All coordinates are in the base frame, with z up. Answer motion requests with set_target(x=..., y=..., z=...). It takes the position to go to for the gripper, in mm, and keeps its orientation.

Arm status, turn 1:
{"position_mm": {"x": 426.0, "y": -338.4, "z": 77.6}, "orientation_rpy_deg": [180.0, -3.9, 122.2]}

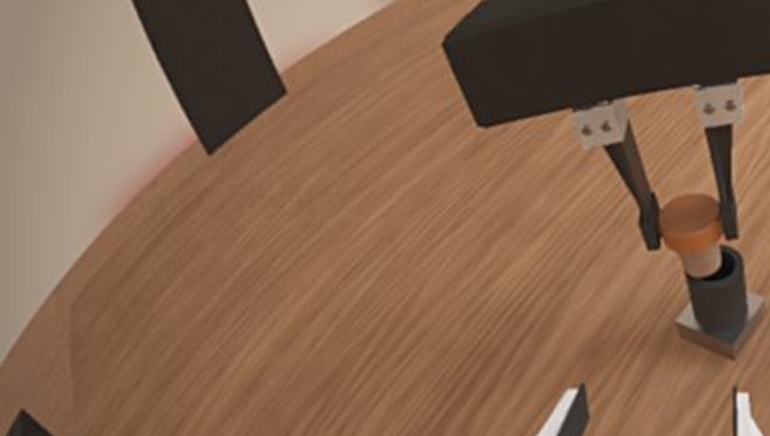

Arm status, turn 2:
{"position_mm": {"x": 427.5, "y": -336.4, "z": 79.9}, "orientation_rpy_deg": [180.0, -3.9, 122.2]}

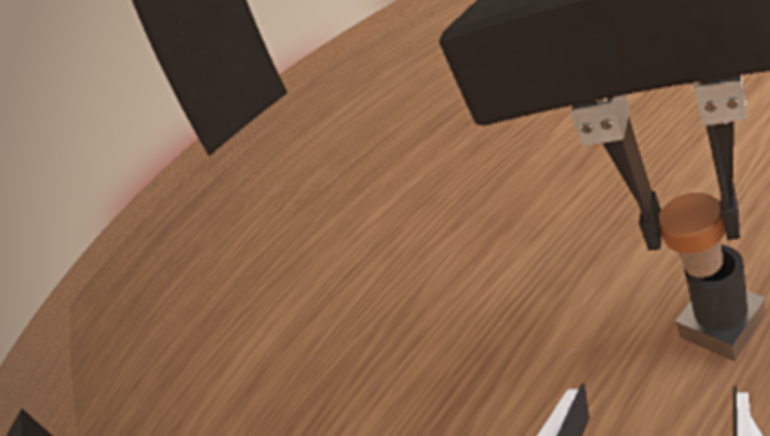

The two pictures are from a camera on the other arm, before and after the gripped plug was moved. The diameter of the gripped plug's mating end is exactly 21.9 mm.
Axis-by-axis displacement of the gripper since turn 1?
{"x": 1.5, "y": 2.0, "z": 2.3}
